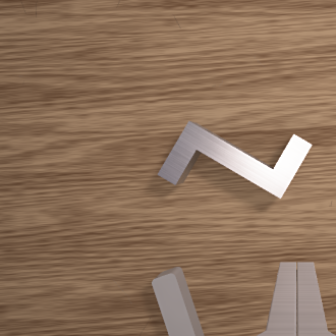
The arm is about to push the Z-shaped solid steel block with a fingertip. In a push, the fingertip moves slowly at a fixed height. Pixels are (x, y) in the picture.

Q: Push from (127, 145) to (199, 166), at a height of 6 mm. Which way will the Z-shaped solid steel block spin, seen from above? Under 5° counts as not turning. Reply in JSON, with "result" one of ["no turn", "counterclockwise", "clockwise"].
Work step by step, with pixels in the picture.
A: In the picture, it goes mostly right.
The center of mass is at (236, 159).
The push's line passes below the center of mass.
Pushing right, below the center of mass, turns it counterclockwise.
Answer: {"result": "counterclockwise"}
